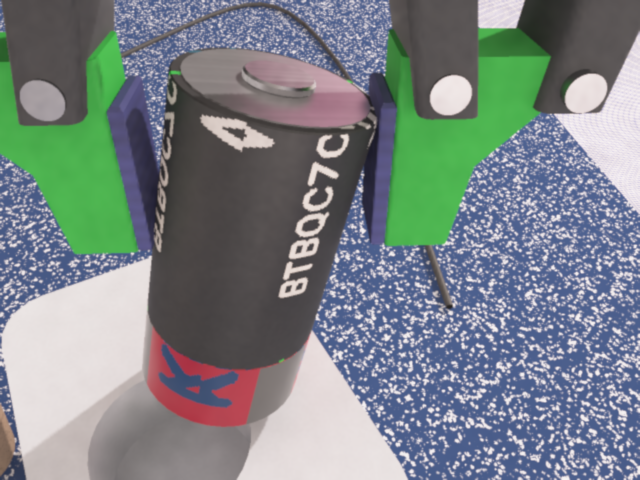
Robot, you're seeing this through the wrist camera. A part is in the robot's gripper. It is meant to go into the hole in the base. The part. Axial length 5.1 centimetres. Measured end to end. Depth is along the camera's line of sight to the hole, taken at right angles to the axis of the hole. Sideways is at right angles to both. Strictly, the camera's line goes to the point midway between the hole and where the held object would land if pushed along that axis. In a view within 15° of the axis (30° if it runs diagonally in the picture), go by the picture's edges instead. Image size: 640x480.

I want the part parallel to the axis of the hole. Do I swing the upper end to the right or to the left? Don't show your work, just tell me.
left

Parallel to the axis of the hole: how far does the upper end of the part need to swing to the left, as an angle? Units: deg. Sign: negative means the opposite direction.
+16

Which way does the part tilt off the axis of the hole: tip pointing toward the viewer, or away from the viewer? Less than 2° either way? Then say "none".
toward

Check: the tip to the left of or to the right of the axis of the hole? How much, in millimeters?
right, 11.1 mm

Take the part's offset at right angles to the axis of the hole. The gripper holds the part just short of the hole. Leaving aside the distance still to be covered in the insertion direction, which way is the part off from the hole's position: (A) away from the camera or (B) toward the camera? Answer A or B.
A

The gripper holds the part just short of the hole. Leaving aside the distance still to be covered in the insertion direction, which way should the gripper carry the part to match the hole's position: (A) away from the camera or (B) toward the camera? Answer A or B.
B
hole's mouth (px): [171, 440]
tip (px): [221, 363]
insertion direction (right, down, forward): [-0.02, 0.71, 0.71]
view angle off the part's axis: 43°
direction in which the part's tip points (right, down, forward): [-0.23, 0.81, 0.54]
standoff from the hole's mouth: 6.4 mm
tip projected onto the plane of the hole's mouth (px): [225, 383]
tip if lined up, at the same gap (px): [164, 421]
